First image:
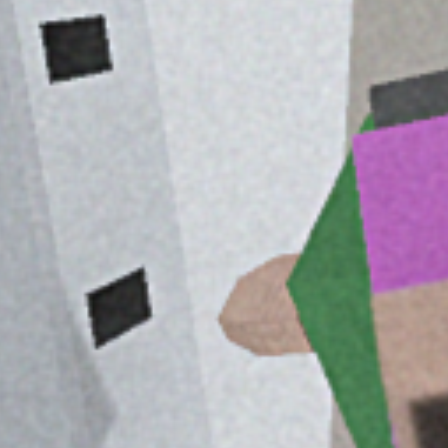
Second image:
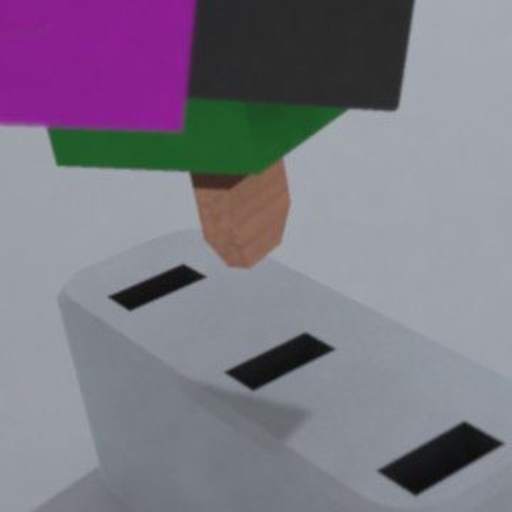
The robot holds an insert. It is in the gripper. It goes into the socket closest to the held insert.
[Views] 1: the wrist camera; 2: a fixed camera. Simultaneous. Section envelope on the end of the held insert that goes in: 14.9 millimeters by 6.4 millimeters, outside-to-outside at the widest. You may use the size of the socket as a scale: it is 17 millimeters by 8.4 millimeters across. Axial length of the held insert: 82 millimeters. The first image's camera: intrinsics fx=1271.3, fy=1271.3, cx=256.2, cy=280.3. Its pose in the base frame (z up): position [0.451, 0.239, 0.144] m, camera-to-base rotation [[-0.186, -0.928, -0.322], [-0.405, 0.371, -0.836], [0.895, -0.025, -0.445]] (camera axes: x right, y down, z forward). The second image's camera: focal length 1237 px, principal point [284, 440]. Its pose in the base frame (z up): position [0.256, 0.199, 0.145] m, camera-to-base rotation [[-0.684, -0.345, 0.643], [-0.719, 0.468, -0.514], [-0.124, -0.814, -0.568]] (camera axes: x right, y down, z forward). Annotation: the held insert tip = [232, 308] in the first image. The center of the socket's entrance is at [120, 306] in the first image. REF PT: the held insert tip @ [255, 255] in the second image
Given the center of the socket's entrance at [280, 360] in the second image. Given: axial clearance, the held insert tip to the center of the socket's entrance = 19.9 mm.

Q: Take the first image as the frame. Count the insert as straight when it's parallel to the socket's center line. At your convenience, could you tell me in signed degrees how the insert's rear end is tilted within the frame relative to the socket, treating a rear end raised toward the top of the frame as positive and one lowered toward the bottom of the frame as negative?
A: +4°
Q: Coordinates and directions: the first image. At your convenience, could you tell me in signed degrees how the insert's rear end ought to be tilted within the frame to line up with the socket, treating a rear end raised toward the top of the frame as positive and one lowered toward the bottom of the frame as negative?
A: -4°
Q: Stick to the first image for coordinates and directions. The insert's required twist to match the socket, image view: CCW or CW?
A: CW
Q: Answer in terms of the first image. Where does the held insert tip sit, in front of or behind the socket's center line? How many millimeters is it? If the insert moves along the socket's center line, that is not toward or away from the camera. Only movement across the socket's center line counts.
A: in front, 2 mm
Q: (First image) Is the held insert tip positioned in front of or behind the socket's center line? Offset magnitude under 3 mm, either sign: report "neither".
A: neither
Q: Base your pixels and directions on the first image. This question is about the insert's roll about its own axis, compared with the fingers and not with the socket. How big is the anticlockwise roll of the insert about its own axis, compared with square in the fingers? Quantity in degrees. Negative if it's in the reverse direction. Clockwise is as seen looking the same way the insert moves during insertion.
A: +10
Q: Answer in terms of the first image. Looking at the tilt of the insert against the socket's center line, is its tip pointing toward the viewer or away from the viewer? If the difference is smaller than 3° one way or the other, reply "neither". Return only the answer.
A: neither
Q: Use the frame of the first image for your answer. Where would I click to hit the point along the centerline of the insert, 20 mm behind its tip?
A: [362, 296]
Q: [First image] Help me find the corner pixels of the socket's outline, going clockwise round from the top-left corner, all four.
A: [85, 294], [144, 265], [152, 317], [94, 350]
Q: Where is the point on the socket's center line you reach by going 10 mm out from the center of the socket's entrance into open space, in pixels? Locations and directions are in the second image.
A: [272, 306]
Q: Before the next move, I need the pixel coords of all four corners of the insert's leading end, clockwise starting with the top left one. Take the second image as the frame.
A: [228, 267], [259, 241], [281, 243], [250, 268]
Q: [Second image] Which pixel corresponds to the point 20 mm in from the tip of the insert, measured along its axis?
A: [230, 128]
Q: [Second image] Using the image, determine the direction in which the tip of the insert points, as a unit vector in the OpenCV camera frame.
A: [0.17, 0.84, 0.52]
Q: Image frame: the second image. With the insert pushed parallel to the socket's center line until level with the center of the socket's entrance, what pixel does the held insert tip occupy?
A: [271, 365]
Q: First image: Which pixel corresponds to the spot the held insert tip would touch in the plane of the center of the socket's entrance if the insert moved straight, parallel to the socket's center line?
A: [114, 310]
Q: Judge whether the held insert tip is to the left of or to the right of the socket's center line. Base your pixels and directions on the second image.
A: left
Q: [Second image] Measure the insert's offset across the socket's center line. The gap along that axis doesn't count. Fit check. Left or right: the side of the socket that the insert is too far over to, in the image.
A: Left
